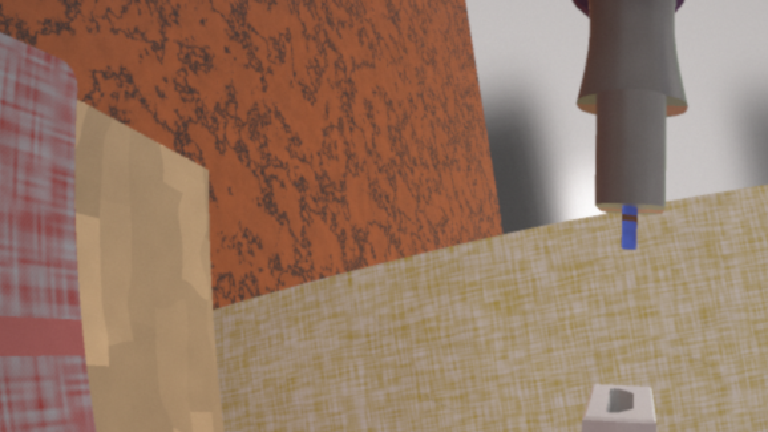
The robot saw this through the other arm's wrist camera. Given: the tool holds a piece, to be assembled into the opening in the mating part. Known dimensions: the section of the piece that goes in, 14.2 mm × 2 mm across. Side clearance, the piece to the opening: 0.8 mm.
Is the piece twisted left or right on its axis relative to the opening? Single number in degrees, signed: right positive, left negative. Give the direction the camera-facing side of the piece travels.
-1

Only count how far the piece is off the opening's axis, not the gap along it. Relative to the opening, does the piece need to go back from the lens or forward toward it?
Forward toward the lens, 5.0 mm.

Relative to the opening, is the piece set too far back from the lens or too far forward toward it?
Too far back from the lens, 5.0 mm.

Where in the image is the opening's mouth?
(621, 400)

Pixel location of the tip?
(629, 249)

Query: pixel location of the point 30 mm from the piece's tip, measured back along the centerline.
(632, 51)

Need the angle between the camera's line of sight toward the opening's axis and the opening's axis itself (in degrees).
77°

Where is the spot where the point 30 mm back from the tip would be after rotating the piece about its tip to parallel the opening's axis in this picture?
(632, 51)

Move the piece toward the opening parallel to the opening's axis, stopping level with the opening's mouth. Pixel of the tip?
(623, 392)

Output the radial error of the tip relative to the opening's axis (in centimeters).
0.50 cm
